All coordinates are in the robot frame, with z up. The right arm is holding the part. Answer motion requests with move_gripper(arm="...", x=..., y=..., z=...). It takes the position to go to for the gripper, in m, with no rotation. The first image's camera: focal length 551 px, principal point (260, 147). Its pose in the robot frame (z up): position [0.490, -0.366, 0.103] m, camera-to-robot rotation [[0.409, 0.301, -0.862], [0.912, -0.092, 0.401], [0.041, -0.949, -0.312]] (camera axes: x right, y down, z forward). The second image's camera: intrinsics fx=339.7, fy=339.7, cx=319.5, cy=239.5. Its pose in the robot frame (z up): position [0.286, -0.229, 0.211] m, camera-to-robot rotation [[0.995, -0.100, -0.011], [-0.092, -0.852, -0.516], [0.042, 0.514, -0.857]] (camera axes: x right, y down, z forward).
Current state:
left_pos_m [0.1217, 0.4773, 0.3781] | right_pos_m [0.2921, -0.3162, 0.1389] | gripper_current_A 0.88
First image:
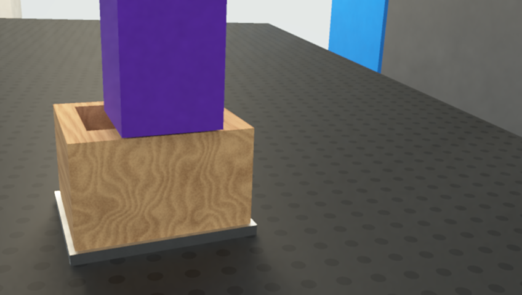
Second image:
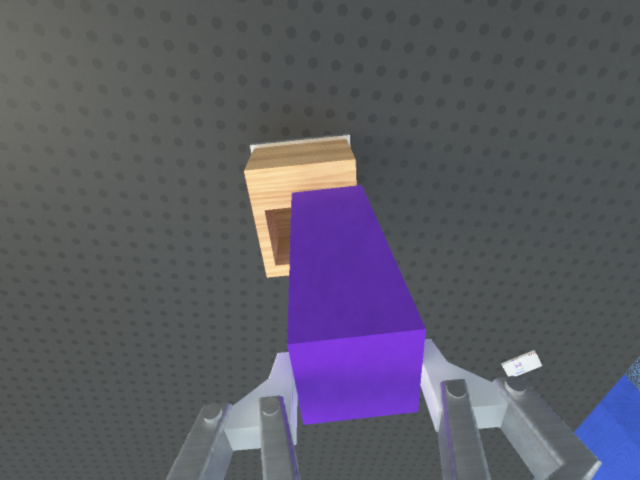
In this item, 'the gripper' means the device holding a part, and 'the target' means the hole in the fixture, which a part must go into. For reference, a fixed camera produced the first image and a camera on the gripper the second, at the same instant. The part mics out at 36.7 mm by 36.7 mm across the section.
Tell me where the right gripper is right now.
[0.2921, -0.3162, 0.1389]

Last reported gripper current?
0.88 A
